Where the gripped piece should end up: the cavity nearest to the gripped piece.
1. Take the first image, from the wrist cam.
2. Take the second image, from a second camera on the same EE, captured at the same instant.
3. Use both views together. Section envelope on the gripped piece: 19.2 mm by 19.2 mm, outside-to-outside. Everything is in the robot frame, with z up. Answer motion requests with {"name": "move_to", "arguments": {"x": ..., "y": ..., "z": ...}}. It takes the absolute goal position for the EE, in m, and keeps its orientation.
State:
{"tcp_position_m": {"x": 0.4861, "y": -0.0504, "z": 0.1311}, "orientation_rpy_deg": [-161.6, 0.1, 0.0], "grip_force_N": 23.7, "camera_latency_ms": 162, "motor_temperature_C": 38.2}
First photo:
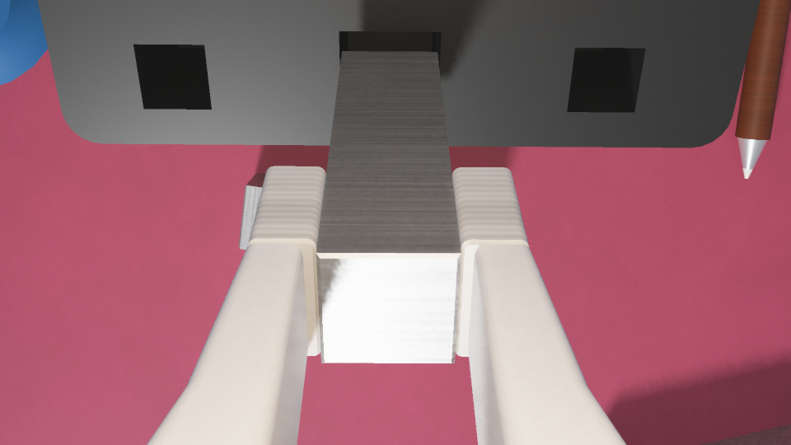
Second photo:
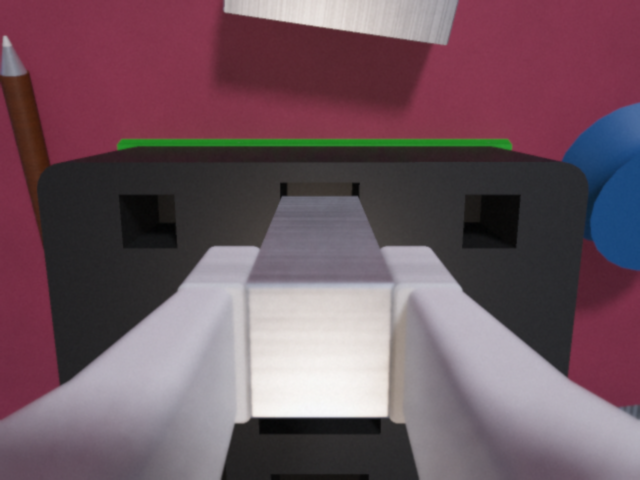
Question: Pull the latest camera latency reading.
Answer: 162 ms
